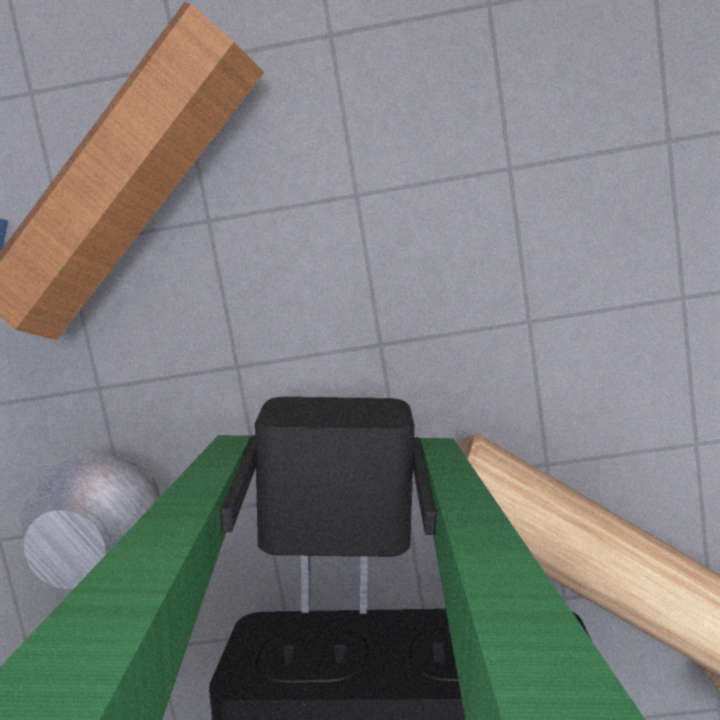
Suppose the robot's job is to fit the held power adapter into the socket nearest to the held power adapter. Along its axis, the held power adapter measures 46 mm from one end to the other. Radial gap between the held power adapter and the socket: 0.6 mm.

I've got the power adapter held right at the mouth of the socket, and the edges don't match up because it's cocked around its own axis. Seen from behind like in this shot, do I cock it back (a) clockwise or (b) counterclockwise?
a
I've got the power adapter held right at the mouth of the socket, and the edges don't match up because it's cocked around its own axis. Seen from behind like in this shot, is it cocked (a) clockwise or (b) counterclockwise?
b
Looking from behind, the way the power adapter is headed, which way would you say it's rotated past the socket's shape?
Counterclockwise.
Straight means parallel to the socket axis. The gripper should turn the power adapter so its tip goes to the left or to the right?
So the tip goes to the right.
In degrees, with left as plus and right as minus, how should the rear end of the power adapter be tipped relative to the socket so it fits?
+3.2°
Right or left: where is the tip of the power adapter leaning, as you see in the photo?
left
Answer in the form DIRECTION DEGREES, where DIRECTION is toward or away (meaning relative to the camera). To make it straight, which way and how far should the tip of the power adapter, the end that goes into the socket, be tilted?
toward 5.3
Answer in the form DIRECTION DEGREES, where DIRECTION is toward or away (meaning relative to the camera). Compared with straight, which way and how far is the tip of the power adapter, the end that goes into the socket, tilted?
away 5.3
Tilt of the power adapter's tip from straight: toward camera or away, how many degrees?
Away, 5.3°
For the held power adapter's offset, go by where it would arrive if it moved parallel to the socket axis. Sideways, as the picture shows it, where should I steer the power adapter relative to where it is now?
Further left
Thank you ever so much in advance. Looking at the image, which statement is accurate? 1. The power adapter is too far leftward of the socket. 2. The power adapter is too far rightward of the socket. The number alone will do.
2
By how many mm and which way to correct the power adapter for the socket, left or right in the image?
6 mm left
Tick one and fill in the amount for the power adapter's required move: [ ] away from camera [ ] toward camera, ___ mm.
Away from camera, 11 mm
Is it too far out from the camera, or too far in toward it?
Too far in toward the camera, 11 mm.
